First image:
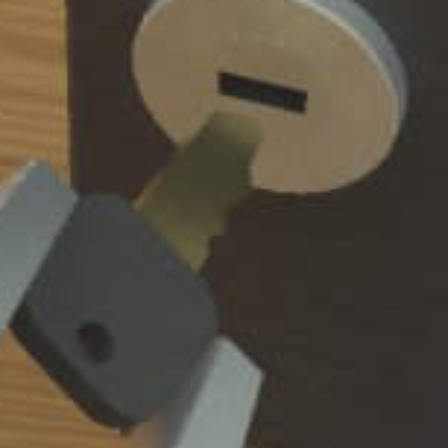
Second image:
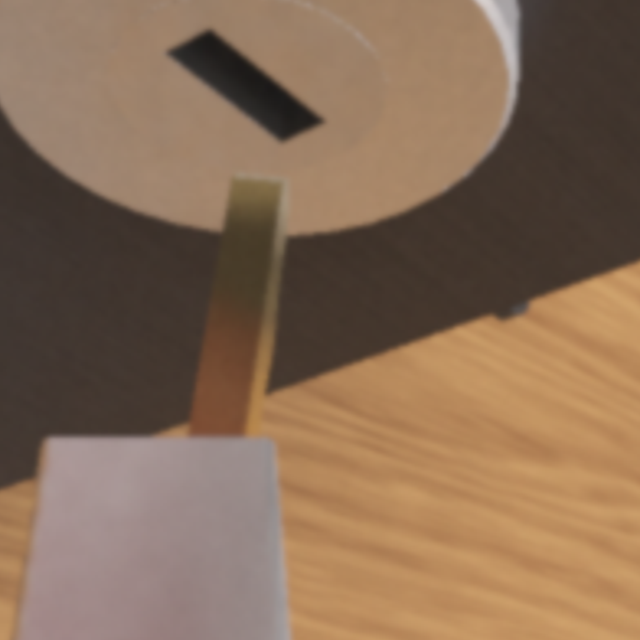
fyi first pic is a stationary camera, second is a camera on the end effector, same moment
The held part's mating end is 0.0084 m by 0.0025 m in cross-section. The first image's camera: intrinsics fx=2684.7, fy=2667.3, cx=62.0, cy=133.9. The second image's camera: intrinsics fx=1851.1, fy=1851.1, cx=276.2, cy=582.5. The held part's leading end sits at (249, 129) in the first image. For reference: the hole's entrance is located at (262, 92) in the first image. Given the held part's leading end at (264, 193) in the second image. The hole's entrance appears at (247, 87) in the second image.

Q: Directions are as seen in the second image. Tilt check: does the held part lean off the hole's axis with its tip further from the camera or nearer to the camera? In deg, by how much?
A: Further, 7 degrees
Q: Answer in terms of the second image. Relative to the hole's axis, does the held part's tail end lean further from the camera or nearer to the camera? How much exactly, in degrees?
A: Nearer, 7 degrees
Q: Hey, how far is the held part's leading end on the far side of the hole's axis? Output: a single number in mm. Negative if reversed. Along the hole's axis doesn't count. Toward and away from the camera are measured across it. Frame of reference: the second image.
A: -0.3
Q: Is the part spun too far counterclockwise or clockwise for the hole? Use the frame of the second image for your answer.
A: Clockwise
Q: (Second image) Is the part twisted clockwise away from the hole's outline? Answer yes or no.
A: Yes
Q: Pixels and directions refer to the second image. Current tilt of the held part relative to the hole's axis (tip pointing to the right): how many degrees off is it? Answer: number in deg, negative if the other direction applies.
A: 3
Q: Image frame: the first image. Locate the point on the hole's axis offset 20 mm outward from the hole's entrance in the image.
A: (196, 228)
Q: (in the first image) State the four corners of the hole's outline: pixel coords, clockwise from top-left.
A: (218, 70), (307, 91), (305, 115), (218, 93)
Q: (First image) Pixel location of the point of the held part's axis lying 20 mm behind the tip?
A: (155, 253)
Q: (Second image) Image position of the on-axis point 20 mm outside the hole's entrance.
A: (215, 430)
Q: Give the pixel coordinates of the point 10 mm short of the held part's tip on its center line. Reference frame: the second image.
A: (239, 351)
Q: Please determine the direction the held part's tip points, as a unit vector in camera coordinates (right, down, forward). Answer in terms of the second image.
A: [0.11, -0.85, 0.51]
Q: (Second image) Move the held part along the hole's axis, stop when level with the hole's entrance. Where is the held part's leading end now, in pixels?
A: (273, 86)
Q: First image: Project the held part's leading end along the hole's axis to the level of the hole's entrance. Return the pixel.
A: (270, 86)
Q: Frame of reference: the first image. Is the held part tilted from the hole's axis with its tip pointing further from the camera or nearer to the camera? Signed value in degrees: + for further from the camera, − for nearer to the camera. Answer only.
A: 1
